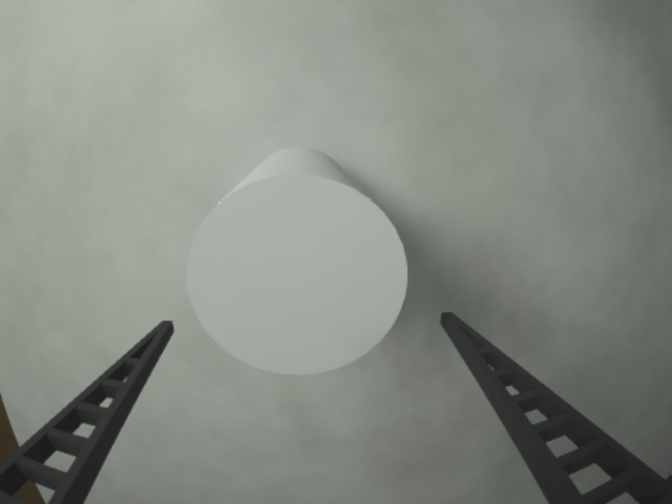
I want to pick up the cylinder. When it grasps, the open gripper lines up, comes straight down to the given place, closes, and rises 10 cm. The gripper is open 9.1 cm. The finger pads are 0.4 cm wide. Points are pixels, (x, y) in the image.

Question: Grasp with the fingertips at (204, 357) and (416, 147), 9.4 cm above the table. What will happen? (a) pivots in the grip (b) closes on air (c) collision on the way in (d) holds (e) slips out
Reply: d
